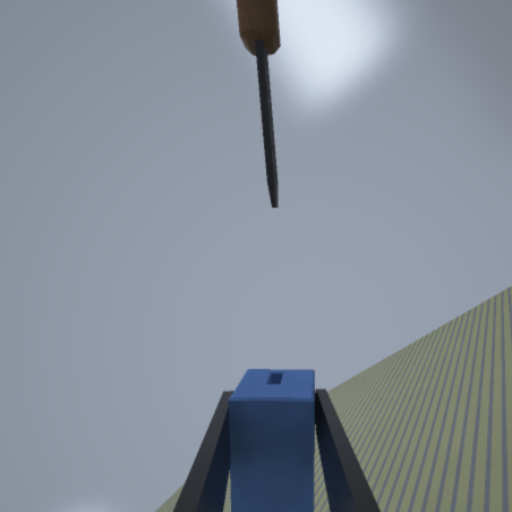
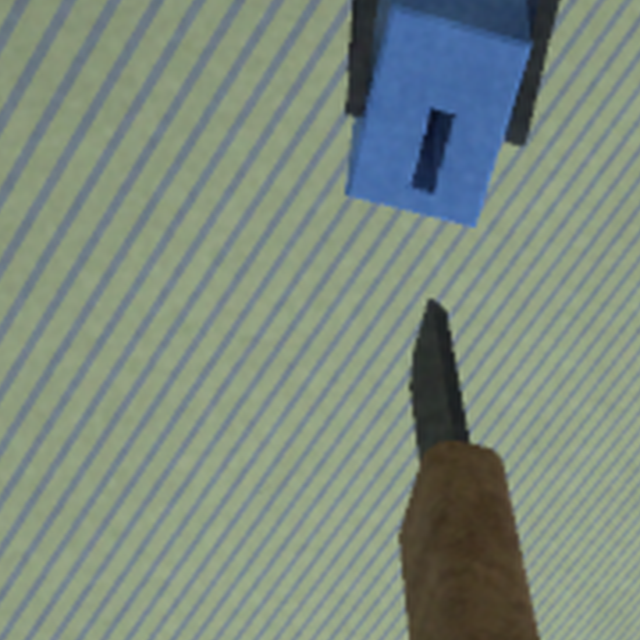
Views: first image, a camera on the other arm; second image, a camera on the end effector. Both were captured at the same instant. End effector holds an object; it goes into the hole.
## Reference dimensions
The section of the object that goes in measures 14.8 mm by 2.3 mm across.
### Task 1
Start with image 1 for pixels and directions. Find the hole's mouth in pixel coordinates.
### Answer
[275, 377]
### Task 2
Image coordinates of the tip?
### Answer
[274, 207]
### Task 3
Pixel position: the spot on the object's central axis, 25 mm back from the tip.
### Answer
[268, 129]
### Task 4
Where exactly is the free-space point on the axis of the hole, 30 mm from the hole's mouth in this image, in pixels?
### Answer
[274, 293]
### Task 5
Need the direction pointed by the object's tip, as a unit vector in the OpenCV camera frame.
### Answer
[0.07, 0.97, 0.25]
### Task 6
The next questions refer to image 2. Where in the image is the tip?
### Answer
[424, 324]
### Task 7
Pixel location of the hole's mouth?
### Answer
[432, 152]
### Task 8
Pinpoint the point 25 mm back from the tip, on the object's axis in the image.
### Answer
[436, 404]
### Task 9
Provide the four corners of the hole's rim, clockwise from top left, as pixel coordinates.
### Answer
[431, 109], [454, 115], [432, 194], [409, 188]
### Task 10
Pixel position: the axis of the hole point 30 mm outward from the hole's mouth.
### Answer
[429, 227]
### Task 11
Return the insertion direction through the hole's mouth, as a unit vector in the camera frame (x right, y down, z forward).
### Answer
[-0.08, -0.63, 0.78]
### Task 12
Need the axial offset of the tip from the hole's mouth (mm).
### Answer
59.2
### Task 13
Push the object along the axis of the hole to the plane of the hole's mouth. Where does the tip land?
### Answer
[429, 161]
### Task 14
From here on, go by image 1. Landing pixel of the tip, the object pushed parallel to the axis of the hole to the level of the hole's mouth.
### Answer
[276, 376]
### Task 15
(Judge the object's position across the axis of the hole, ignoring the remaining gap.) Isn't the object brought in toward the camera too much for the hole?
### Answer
No
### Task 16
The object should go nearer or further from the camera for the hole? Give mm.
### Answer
Nearer, 2.1 mm.
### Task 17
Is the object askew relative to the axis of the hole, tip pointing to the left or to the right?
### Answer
right
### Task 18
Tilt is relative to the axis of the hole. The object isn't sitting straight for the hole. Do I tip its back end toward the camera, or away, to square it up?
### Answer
Away
